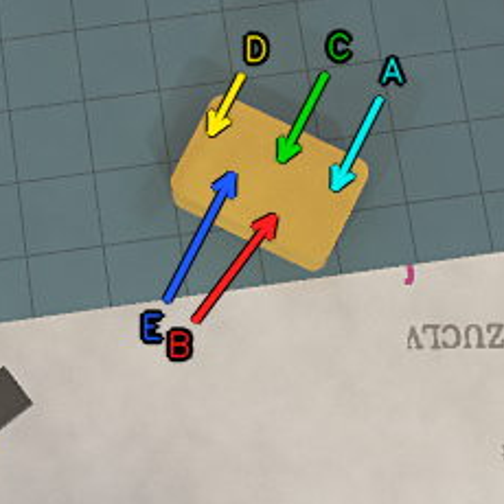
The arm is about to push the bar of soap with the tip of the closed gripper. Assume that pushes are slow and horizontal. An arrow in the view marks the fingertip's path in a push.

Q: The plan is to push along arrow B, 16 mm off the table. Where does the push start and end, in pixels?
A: From (196, 319) to (273, 217)

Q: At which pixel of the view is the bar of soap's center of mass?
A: (268, 183)

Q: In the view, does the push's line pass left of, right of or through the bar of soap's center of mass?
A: Right of it

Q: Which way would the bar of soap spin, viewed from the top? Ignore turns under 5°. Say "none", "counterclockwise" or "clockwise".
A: counterclockwise
